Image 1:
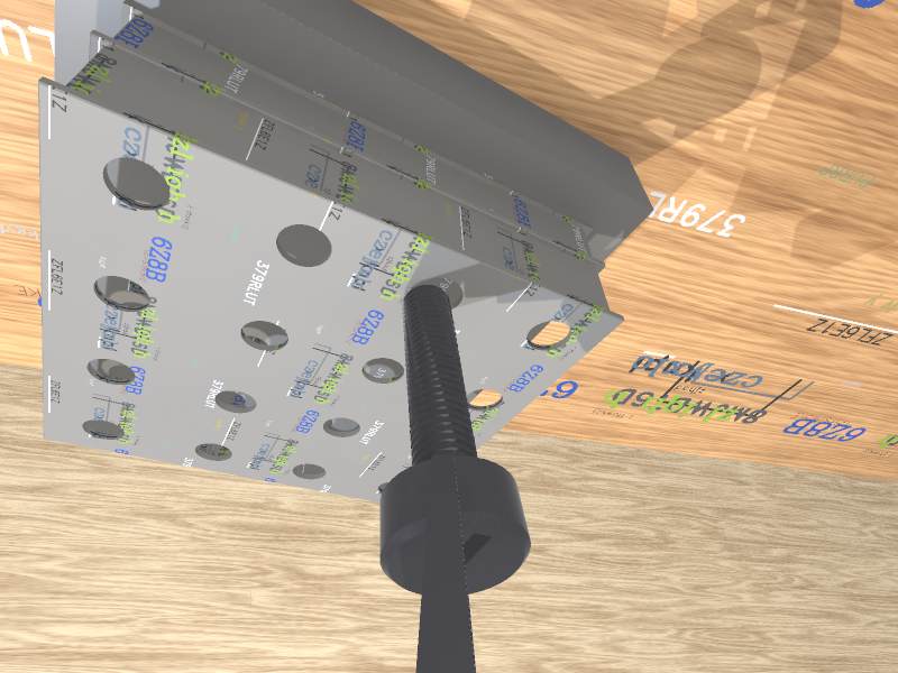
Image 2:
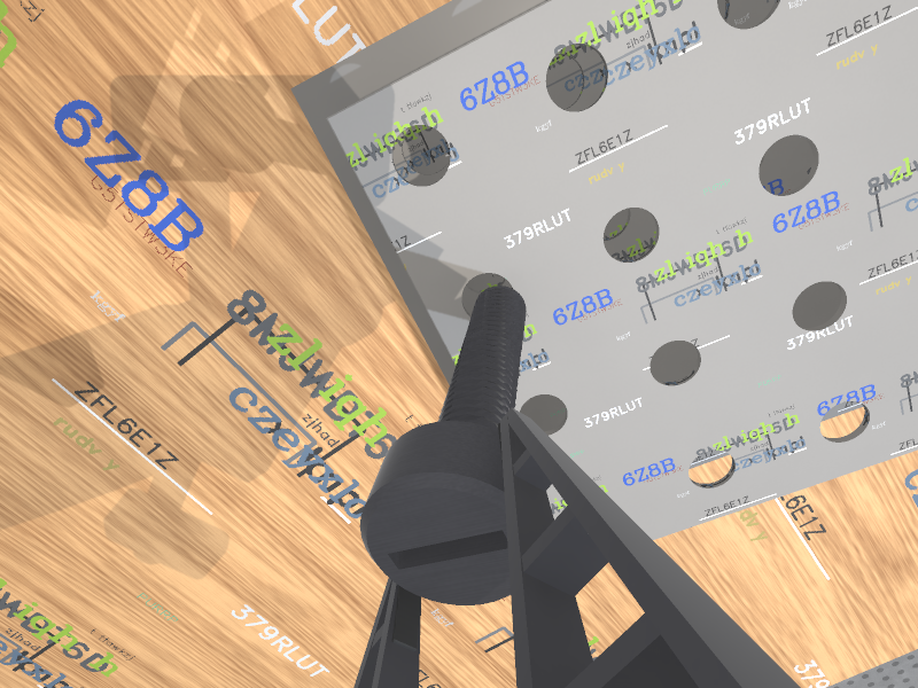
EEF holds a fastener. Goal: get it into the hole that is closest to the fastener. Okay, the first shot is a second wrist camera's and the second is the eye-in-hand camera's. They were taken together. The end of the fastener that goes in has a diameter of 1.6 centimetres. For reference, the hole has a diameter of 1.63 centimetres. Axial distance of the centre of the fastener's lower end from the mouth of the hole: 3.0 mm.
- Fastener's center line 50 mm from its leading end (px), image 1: (439, 413)
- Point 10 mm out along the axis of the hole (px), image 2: (489, 309)
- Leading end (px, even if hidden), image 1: (426, 303)
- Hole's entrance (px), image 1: (438, 295)
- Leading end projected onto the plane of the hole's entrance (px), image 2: (500, 305)
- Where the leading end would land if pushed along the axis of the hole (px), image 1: (425, 297)
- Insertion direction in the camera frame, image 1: [-0.04, -0.75, 0.66]
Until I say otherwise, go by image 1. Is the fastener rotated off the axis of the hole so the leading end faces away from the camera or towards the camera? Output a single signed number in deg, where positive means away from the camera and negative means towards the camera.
+10
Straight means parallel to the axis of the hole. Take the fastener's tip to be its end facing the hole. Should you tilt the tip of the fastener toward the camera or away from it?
toward
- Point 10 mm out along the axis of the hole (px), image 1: (439, 317)
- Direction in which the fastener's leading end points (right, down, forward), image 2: [0.16, -0.49, 0.86]
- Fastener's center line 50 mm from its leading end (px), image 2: (479, 404)
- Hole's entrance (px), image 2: (488, 298)
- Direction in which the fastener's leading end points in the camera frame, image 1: [-0.10, -0.62, 0.78]
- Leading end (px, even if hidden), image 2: (500, 308)
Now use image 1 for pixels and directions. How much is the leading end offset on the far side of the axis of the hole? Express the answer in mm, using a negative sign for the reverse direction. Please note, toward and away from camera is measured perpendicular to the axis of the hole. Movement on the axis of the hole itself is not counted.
+0.5
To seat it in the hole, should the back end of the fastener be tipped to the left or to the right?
left
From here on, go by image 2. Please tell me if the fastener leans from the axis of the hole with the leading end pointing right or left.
Right
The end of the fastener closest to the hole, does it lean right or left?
It leans right.
